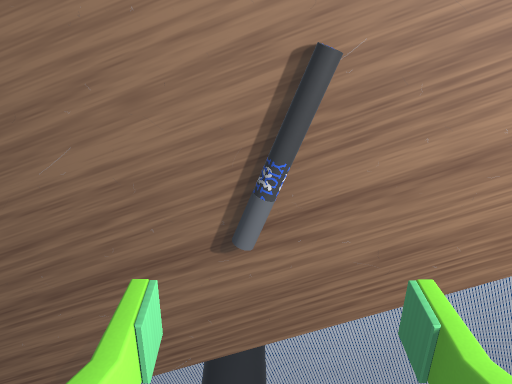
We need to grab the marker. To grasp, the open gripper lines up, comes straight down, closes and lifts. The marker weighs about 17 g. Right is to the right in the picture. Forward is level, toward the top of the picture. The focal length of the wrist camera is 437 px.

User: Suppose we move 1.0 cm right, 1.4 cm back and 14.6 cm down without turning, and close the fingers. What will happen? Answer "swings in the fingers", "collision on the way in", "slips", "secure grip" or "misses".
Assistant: misses

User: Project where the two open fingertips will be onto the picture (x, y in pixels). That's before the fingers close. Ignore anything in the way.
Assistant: (223, 166) and (340, 166)

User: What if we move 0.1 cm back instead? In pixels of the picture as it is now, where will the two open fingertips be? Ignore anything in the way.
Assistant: (160, 308) and (402, 309)

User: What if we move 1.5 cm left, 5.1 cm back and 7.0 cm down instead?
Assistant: (166, 294) and (312, 294)

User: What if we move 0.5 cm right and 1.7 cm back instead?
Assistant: (182, 348) and (411, 348)

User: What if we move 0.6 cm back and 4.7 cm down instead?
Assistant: (183, 239) and (363, 240)

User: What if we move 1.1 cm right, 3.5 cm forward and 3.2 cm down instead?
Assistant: (202, 157) and (419, 159)

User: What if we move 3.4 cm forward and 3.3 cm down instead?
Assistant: (169, 159) and (385, 161)

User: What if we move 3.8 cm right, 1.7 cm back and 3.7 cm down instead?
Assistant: (279, 277) and (462, 278)

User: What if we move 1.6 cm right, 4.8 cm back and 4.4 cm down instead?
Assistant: (226, 328) and (392, 328)
